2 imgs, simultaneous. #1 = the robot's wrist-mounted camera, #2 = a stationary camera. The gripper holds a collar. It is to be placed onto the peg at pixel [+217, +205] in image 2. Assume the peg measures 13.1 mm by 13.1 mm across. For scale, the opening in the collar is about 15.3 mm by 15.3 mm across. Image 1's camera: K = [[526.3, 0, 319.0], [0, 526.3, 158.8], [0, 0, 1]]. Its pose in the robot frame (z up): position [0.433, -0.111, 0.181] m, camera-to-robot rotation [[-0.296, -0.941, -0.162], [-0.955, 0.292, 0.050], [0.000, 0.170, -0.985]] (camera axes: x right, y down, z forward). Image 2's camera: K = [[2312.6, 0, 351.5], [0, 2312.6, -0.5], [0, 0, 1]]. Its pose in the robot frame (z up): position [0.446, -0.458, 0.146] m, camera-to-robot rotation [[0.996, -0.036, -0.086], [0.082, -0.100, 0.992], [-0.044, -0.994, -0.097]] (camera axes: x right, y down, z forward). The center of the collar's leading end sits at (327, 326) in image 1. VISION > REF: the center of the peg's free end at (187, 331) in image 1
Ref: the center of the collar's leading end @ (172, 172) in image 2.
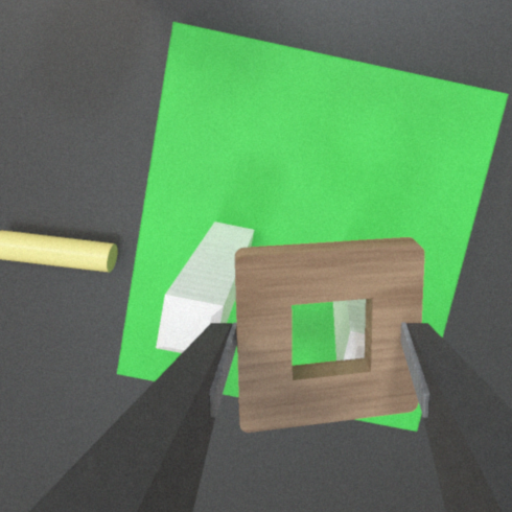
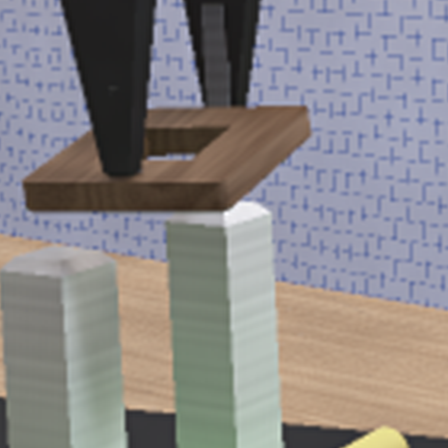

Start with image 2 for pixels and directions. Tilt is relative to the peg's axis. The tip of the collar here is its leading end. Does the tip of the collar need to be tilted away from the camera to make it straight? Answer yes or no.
no
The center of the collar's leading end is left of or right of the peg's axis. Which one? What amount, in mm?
7 mm left
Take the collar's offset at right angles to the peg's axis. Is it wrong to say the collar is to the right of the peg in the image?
Yes
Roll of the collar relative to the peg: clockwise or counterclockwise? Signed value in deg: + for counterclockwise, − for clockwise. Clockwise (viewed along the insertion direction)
12
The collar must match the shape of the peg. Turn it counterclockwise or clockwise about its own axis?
Clockwise
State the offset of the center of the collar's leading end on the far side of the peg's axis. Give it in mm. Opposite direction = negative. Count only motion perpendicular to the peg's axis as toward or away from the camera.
-31
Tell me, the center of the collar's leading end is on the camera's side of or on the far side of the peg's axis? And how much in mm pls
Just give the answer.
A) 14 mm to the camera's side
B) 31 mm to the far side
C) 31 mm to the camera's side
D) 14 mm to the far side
C
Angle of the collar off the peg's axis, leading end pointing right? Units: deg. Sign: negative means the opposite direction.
6
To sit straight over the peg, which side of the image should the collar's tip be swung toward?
Left
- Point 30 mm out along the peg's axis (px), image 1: (142, 421)
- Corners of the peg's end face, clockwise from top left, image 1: (170, 308), (211, 316), (204, 354), (163, 346)
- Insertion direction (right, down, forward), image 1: [0.00, -0.17, 0.99]
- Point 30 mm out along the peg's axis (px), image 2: (209, 33)
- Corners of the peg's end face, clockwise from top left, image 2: (180, 208), (212, 199), (254, 202), (223, 212)
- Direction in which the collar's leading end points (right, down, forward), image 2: [0.14, 0.96, 0.25]
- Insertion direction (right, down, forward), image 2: [0.04, 0.99, 0.10]
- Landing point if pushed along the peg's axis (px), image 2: (176, 243)
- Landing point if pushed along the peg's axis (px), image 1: (326, 301)
